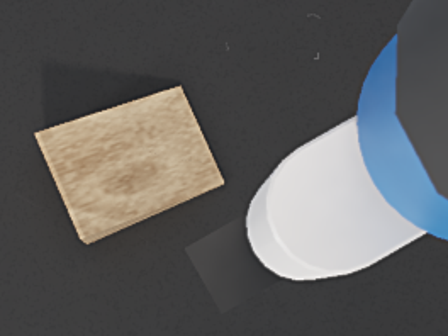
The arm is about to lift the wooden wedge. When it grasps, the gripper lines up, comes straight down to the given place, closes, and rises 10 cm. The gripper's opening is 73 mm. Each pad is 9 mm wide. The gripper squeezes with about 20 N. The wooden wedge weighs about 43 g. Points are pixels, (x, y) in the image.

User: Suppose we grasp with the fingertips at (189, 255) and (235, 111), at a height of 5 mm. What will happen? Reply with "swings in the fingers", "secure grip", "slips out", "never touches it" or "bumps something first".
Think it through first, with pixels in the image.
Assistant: Way in: clear.
The fingers overlap it by 4 mm from their tips.
They meet a corner or a slope.
That's too steep for friction to hold.
Answer: slips out
